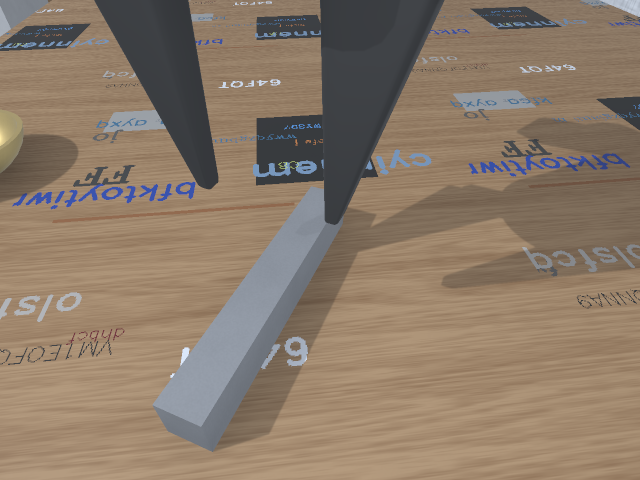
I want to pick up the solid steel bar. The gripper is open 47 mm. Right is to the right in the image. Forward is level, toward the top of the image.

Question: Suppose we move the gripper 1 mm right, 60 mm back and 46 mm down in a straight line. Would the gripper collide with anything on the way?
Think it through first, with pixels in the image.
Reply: Path of the gripper's tip: (268, 200) to (267, 421)
Height above the table: 54 mm to 8 mm
After 58 mm, a finger hits the solid steel bar at (213, 334).
Answer: Yes.
